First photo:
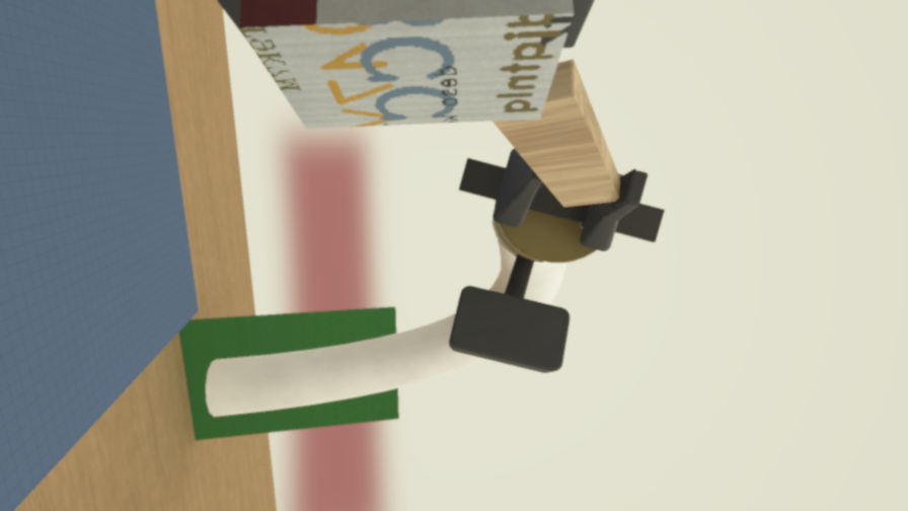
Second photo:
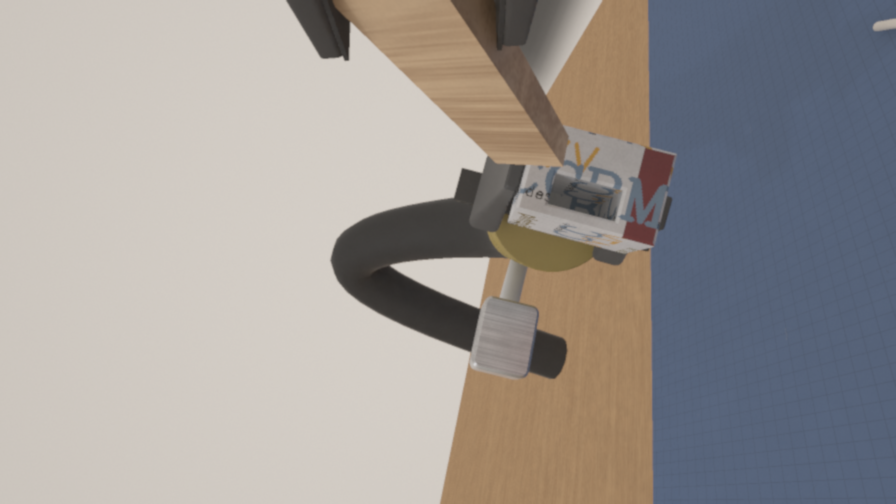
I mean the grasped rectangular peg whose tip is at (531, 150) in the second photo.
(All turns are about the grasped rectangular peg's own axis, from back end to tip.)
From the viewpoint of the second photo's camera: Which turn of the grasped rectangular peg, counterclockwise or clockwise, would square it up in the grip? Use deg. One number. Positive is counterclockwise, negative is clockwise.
16

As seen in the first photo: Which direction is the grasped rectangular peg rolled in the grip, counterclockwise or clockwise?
Counterclockwise

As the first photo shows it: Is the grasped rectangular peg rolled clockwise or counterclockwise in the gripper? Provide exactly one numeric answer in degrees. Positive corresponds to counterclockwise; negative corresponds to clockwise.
16

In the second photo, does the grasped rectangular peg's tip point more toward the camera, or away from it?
Away
